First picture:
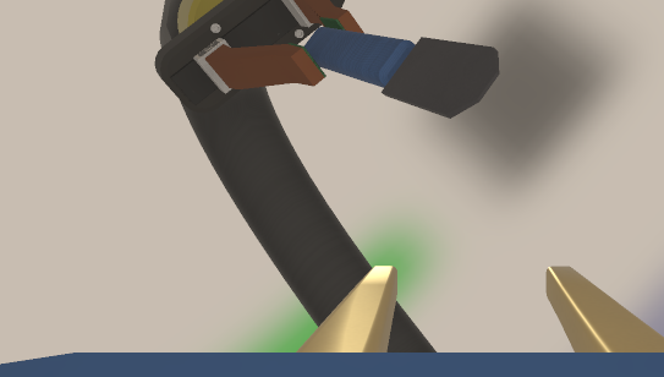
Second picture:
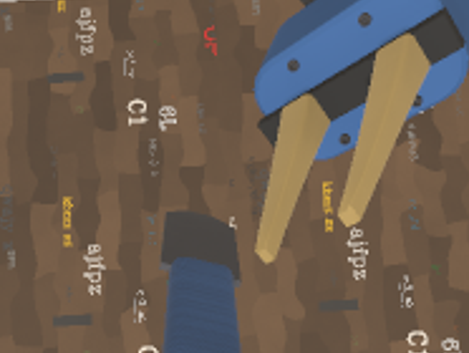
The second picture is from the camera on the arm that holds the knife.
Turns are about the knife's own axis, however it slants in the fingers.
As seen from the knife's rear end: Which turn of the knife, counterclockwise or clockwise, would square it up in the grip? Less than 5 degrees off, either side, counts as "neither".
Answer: Counterclockwise
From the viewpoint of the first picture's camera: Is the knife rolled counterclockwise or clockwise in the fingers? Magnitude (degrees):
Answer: Counterclockwise, 14 degrees
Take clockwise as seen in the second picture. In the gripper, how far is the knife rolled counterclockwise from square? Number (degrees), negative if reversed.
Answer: -14
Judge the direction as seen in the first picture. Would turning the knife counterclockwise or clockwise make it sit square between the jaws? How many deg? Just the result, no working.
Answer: Clockwise, 14 degrees
